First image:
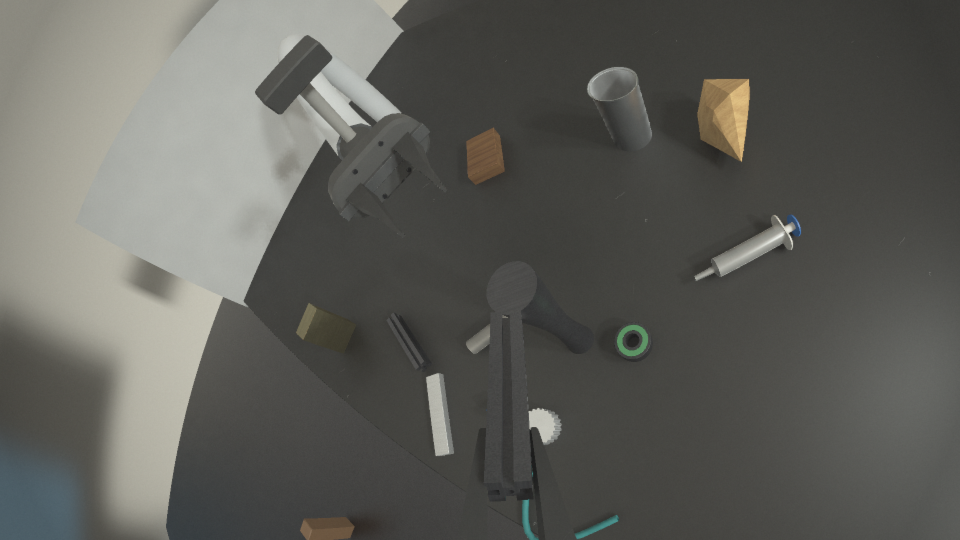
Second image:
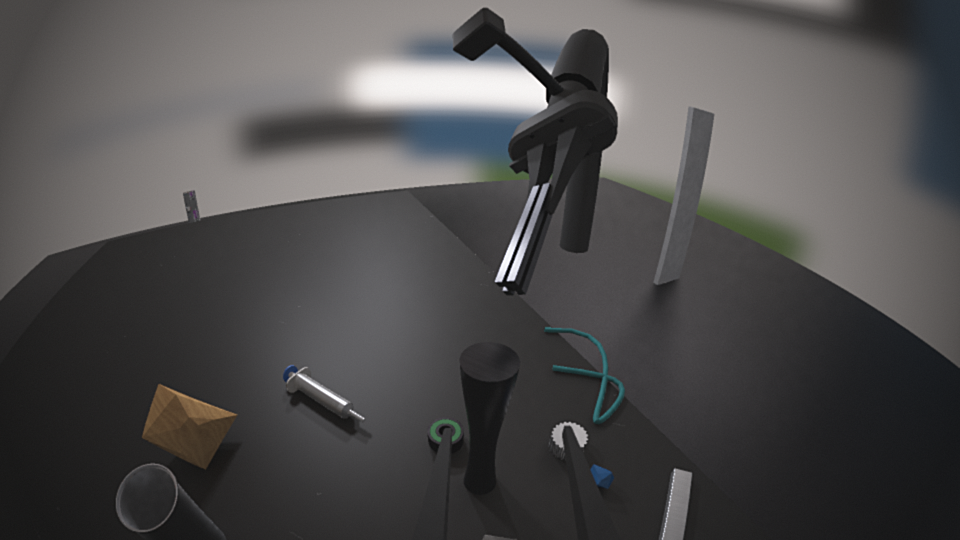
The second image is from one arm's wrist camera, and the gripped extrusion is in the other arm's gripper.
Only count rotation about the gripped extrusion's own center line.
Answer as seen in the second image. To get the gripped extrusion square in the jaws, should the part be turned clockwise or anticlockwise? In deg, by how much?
anticlockwise, 9°
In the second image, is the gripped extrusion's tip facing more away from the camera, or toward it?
toward
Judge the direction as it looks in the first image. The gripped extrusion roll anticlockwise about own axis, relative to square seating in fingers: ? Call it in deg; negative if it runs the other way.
+9
